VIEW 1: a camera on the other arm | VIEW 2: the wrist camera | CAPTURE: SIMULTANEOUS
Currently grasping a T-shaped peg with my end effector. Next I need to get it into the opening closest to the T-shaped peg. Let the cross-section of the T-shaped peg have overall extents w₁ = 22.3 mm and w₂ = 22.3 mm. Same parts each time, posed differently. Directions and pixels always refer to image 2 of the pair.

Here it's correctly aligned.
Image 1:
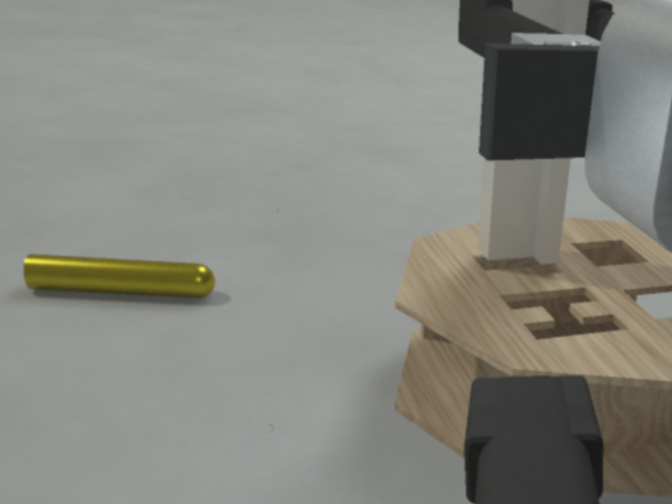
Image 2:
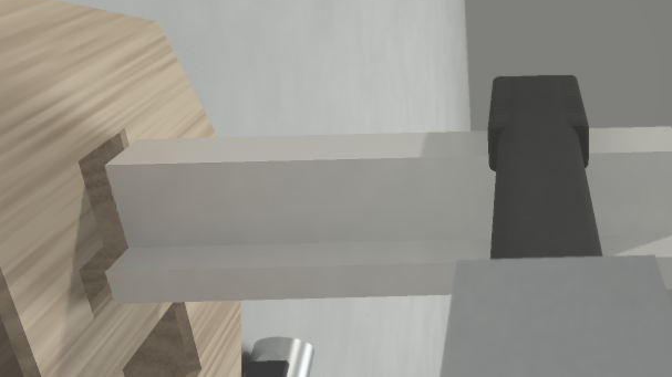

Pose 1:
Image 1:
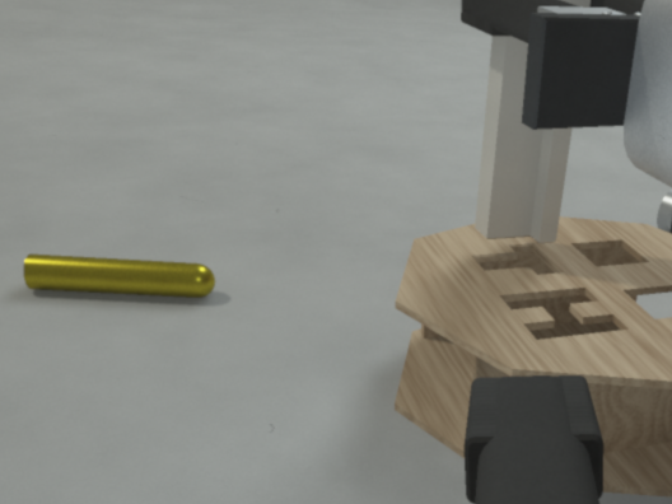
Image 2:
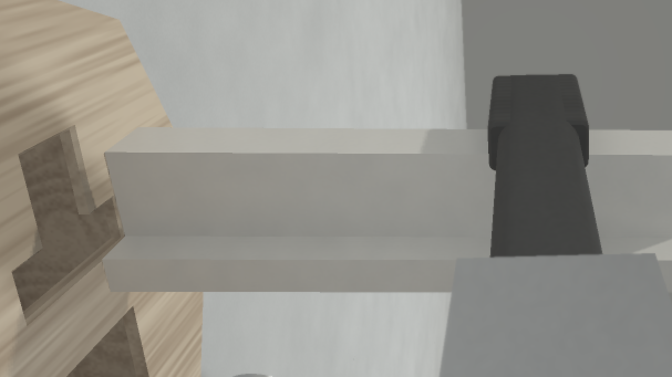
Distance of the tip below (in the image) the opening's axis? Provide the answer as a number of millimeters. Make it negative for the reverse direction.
-2
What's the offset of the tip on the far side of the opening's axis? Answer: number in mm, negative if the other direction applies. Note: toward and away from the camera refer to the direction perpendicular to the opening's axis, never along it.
5
